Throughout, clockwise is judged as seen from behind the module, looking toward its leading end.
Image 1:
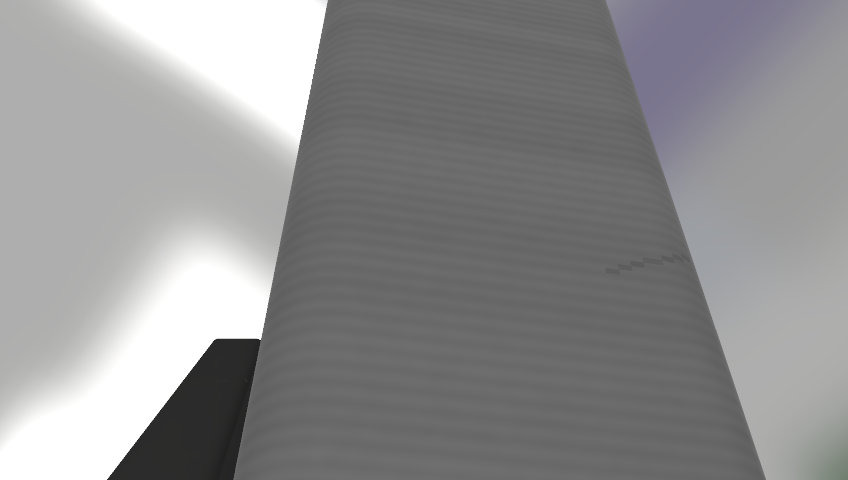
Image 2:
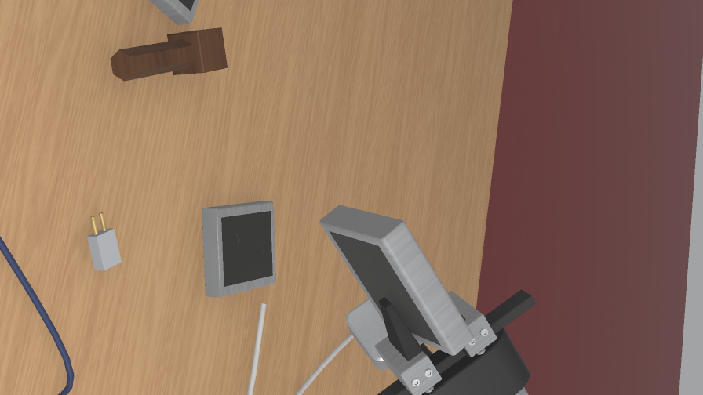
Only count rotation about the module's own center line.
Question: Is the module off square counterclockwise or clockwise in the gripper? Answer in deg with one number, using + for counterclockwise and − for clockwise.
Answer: -11.5
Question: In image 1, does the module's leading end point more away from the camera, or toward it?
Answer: away
